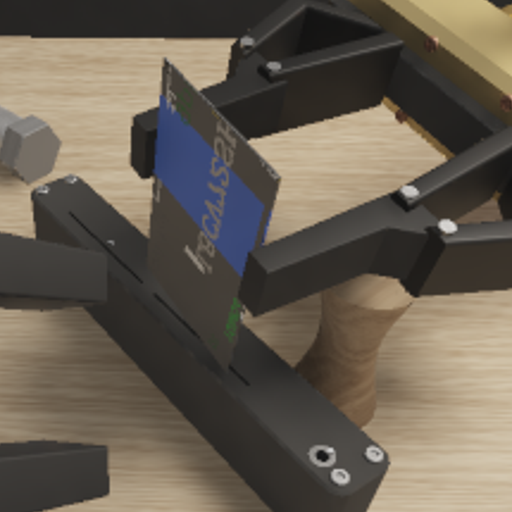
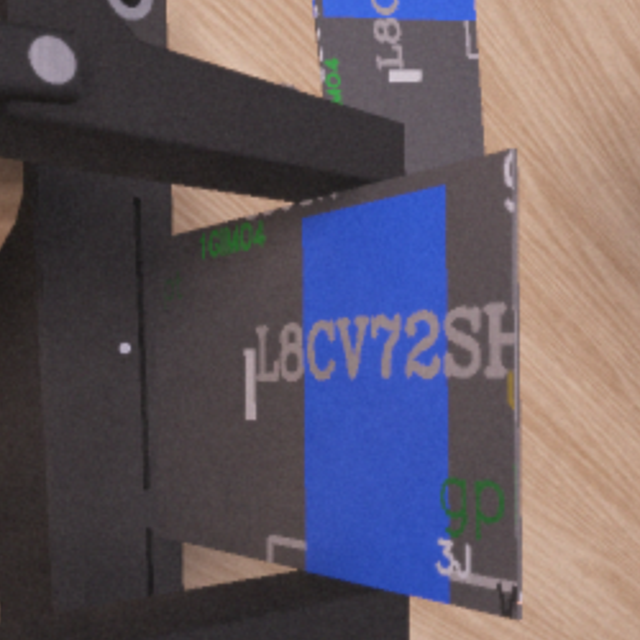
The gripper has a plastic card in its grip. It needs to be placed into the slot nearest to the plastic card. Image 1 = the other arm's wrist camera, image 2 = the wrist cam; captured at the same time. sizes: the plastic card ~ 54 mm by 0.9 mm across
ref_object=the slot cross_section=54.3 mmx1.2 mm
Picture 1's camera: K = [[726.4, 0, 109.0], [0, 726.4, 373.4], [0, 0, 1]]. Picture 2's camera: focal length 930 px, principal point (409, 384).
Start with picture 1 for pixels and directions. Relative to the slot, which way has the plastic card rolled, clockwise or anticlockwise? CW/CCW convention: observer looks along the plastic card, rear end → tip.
clockwise
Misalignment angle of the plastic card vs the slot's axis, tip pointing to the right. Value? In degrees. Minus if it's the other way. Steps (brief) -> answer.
Tip at (185, 316)
50 mm back along its center line: (202, 214)
If it were straight, that would be at (196, 199)
The difference has a component of 7.2 px to the right
At about 3.34 px/mm, that's 7.2 / 3.34 = 2.2 mm
Its rear end leans asin(2.2 / 50) = 3° that way, so its tip points to the left
Answer: -3
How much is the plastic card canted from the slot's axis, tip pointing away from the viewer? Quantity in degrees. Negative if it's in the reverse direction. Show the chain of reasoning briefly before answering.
Tip at (185, 316)
50 mm back along its center line: (202, 214)
If it were straight, that would be at (196, 199)
The difference has a component of 13.4 px toward the viewer
At about 2.0 px/mm, that's 13.4 / 2.0 = 6.7 mm
Its rear end leans asin(6.7 / 50) = 8° that way, so its tip points away from the viewer
Answer: 8
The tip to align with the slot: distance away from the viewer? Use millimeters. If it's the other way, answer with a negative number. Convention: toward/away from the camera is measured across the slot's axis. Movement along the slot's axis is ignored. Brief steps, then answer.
Picture 1: tip at (185, 316), slot at (198, 337)
Picture 2: tip at (158, 388), slot at (142, 346)
Let g be the gap along the axis, d the offset away from picture 1's camera, and s the offset to the right in picture 1
s ≈ -5.4 mm
In picture 1 it looks 6.6 mm out along the axis: 0.7 g + 0.72 d + 0.01 s = 6.6
In picture 2 it looks 6.7 mm across the axis (down is positive): 0.9 d - 0.44 s = 6.7
Solving: g = 4.6 mm, d = 4.8 mm
Answer: -4.8
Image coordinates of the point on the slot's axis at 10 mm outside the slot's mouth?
(201, 316)
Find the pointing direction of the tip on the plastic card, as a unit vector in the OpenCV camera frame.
[-0.01, 0.54, 0.84]
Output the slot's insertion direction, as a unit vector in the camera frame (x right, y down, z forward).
[0.01, 0.66, 0.76]
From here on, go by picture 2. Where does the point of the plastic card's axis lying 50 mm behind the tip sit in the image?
(326, 386)
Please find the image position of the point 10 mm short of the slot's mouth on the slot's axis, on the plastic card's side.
(165, 352)
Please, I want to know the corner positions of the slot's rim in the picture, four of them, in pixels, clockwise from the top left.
(133, 202), (140, 202), (150, 483), (143, 484)
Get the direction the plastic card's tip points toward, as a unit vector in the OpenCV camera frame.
[-0.68, 0.01, 0.73]
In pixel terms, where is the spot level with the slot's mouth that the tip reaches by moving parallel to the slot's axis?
(147, 384)
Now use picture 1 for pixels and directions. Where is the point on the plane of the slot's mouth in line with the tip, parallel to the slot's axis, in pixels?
(184, 326)
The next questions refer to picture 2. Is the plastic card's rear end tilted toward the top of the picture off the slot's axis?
yes
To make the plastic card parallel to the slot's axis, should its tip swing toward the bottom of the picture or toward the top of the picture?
up
